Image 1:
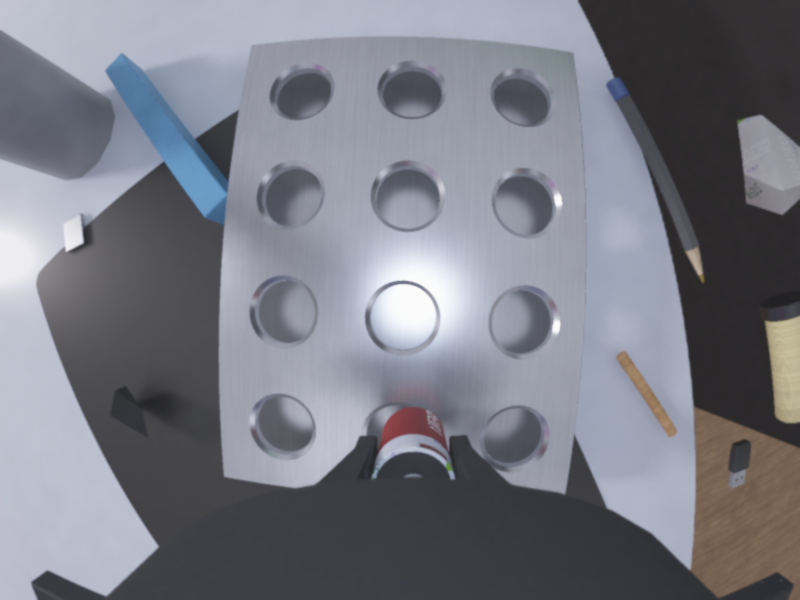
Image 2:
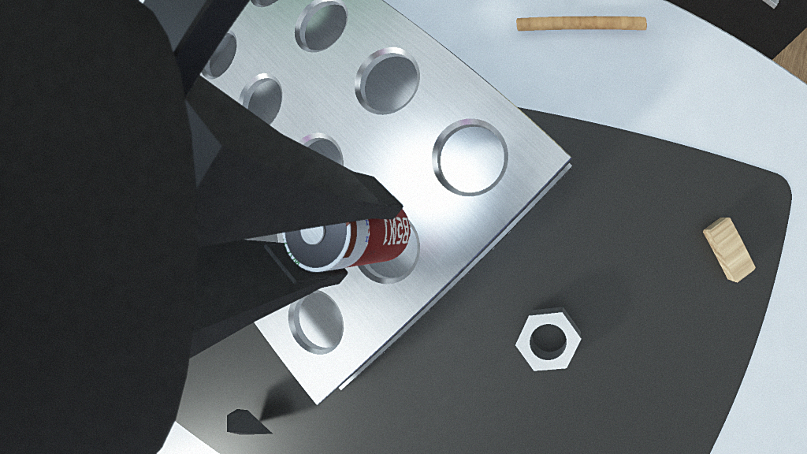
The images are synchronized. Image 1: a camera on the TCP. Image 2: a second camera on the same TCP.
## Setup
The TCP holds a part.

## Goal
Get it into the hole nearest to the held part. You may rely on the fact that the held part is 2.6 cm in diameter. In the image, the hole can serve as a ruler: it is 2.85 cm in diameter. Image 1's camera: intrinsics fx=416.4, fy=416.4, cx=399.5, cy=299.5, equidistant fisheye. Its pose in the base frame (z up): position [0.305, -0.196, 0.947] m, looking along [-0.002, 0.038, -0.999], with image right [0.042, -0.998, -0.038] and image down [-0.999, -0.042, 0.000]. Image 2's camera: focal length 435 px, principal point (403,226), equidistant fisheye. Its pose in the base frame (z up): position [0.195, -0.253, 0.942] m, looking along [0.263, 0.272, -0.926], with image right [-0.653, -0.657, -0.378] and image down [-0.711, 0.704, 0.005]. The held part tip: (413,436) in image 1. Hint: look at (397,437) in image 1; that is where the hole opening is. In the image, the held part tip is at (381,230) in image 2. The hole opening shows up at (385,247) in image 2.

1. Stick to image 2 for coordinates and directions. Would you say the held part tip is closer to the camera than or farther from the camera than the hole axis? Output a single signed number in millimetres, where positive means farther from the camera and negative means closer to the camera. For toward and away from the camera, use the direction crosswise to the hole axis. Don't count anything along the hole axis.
-3
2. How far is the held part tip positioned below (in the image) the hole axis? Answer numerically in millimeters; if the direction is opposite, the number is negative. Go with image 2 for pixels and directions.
-7
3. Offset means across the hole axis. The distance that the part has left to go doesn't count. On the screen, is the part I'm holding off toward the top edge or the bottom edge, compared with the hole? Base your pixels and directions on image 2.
top
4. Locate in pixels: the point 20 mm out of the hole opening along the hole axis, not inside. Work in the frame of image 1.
(395,453)
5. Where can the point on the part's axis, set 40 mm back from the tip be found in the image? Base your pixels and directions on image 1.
(413,473)
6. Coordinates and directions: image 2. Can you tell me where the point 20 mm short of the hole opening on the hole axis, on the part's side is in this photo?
(363,249)
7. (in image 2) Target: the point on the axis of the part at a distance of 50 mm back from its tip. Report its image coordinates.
(314,230)
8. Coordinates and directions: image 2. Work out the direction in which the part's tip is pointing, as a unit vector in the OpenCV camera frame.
[0.38, 0.00, 0.93]
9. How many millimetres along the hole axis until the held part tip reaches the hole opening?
8 mm
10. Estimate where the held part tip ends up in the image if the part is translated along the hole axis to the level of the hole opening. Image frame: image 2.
(389,230)
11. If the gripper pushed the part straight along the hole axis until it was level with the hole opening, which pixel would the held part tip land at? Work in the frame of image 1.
(413,430)
